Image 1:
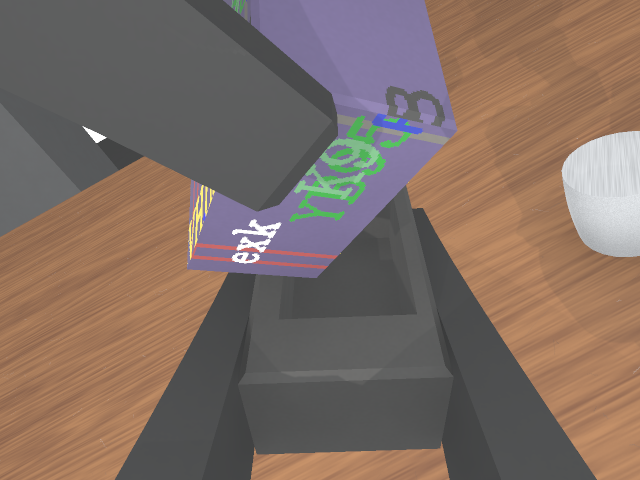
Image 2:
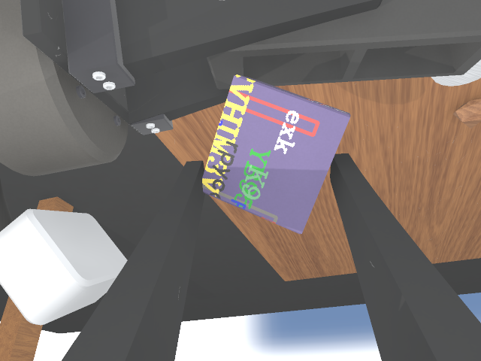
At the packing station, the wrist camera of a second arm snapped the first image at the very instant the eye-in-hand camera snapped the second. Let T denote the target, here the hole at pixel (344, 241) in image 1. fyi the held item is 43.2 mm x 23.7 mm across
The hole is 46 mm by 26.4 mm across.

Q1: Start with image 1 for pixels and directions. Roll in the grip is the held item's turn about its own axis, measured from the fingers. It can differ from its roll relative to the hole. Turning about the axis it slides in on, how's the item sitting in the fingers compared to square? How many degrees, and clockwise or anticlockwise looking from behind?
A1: 14 degrees anticlockwise
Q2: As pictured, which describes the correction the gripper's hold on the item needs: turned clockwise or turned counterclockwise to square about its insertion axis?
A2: It needs to be turned clockwise.
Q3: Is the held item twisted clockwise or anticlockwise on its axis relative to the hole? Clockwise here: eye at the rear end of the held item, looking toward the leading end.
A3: anticlockwise
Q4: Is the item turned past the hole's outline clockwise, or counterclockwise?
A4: counterclockwise
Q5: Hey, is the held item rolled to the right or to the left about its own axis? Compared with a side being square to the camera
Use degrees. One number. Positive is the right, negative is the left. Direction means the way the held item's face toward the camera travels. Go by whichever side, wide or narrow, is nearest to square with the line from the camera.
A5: 21
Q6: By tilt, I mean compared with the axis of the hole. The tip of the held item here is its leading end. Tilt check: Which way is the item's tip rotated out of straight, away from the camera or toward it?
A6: The tip is rotated 26° away from the camera.
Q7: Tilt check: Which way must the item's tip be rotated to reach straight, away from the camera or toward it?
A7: The tip must be rotated 26° toward the camera.
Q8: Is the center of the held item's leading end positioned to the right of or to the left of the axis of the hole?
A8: left
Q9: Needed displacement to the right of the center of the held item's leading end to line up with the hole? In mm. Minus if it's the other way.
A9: 18.2
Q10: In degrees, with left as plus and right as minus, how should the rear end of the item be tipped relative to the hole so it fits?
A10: +22°
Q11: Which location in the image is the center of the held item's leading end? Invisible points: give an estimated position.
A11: (251,175)
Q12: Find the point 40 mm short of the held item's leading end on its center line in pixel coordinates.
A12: (326,12)
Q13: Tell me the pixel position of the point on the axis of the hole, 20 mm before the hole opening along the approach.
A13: (341,164)
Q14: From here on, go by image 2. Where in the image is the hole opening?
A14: (294,69)
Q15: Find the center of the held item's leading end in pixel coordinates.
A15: (296,94)
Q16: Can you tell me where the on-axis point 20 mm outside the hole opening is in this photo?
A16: (297,113)
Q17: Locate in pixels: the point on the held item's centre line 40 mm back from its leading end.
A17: (261,190)
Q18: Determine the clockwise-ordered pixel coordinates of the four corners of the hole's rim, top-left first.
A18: (239,57), (355,49), (342,79), (243,85)
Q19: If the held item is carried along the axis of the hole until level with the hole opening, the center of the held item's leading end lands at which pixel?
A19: (293,47)
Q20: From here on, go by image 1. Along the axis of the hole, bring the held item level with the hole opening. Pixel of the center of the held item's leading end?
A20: (264,249)
